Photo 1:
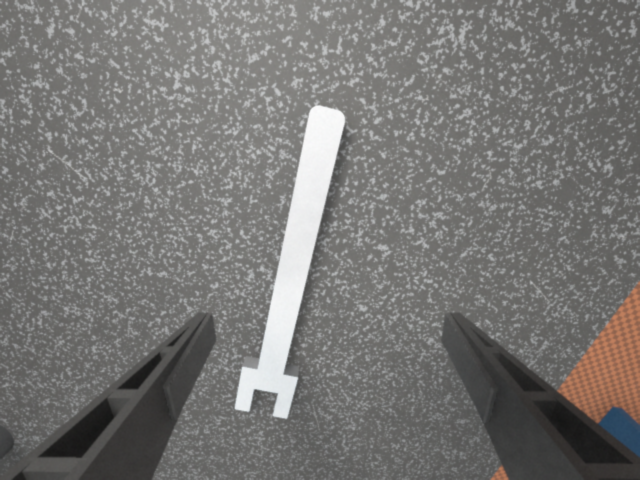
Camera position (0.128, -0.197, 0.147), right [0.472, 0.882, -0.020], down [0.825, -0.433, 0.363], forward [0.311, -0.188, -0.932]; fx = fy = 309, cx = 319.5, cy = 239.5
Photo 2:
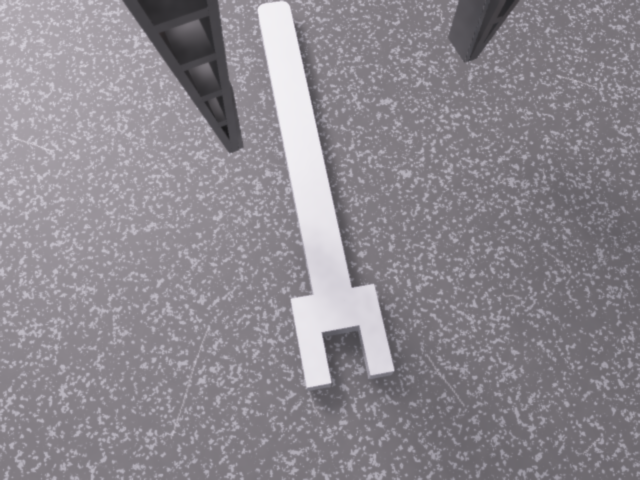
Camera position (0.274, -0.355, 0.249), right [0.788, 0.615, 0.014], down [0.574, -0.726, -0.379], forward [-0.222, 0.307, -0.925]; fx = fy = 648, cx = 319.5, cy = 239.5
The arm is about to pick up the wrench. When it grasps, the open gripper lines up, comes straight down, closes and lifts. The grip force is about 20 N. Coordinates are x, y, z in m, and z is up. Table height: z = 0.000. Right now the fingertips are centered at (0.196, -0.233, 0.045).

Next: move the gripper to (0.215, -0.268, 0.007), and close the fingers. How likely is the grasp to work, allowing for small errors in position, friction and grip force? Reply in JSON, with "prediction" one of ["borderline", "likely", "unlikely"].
{"prediction": "borderline"}

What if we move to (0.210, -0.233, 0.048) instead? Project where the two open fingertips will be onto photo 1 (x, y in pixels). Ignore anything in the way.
(231, 357) and (458, 358)

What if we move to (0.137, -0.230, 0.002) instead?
(177, 175) and (372, 173)

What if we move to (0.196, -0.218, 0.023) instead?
(257, 284) and (457, 283)

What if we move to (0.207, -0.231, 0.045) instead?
(233, 344) and (455, 344)
